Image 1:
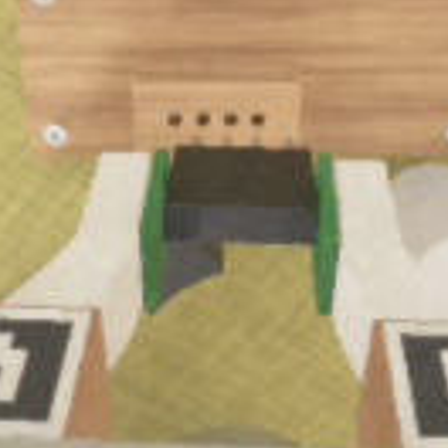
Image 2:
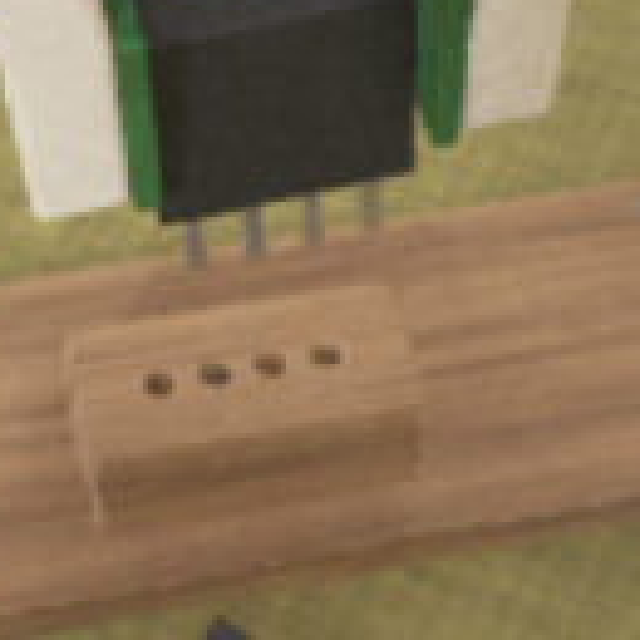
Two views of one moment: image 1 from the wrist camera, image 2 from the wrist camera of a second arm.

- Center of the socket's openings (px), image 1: [217, 120]
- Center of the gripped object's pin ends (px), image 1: [242, 141]
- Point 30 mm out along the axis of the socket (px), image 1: [222, 212]
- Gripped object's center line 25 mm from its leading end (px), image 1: [240, 223]
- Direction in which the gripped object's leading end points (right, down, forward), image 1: [0.02, -0.41, 0.91]
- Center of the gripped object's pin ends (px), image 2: [283, 243]
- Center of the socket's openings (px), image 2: [243, 367]
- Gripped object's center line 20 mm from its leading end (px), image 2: [271, 53]
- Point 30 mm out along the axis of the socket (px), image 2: [248, 104]
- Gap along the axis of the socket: 12.3 mm
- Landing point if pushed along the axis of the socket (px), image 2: [279, 341]
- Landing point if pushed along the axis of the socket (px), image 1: [238, 108]
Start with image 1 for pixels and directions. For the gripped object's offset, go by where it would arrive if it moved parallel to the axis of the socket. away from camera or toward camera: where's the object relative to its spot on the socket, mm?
toward camera, 1.9 mm
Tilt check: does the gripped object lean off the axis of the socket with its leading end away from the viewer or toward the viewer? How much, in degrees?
Away, 2°
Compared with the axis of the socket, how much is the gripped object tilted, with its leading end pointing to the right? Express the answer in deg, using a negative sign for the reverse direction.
4
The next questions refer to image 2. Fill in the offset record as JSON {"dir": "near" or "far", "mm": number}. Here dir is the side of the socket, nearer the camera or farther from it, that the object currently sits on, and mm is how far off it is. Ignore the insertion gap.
{"dir": "far", "mm": 3.3}
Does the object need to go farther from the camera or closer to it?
Closer to the camera, by 3.3 mm.
